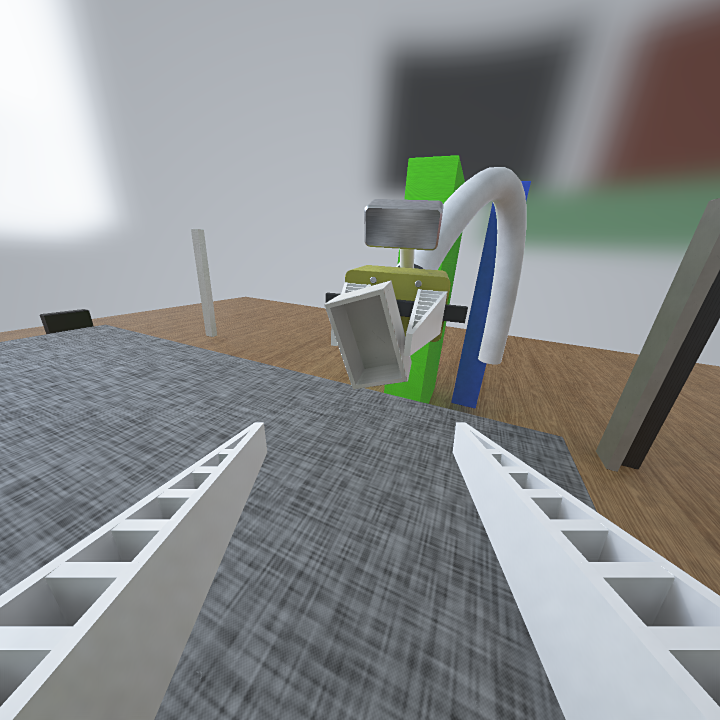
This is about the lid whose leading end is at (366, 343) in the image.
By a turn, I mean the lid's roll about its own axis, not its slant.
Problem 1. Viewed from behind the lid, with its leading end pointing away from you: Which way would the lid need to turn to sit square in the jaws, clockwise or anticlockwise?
Anticlockwise
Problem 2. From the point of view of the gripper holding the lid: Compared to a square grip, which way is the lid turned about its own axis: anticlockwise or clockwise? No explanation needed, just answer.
Clockwise
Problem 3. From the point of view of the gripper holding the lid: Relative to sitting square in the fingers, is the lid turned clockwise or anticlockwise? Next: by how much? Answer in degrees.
19.8° clockwise
